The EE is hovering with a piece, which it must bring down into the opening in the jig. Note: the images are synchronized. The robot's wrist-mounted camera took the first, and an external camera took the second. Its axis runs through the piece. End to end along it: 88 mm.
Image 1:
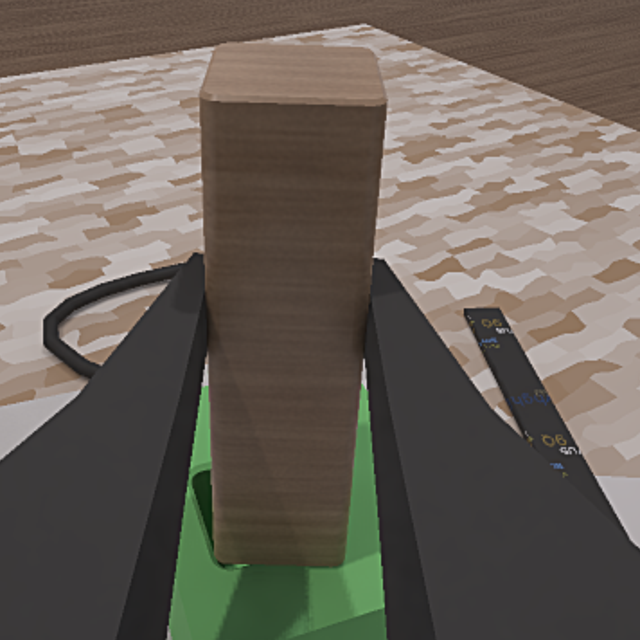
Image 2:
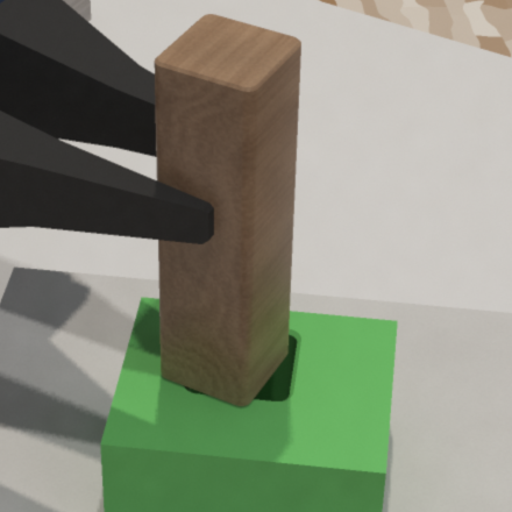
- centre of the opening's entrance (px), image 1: [263, 500]
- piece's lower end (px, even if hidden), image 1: [280, 513]
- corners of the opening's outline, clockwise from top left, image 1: [188, 471], [300, 443], [346, 533], [220, 569]
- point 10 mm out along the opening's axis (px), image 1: [264, 463]
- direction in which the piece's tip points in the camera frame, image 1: [-0.03, 0.87, 0.50]
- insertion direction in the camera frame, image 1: [-0.03, 0.87, 0.50]
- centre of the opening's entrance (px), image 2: [243, 360]
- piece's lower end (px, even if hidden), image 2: [224, 364]
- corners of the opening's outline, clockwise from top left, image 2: [200, 323], [298, 332], [288, 399], [185, 389]
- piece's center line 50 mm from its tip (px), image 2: [227, 196]
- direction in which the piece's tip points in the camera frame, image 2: [-0.02, 0.79, 0.61]
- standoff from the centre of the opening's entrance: 0 mm
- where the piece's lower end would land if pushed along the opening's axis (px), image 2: [224, 364]
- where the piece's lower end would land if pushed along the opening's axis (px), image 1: [280, 514]

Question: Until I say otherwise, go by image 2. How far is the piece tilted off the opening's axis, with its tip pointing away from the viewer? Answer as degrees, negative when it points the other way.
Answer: 0

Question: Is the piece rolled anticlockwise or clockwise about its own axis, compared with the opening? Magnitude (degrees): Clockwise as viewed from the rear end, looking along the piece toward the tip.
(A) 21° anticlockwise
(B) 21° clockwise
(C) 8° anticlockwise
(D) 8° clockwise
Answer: B

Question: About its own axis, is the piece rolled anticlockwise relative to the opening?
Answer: no

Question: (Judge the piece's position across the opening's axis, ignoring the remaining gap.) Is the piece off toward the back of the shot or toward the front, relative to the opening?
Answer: Toward the front

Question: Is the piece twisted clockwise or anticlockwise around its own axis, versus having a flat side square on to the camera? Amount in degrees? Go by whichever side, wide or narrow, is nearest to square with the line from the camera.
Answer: clockwise, 28°
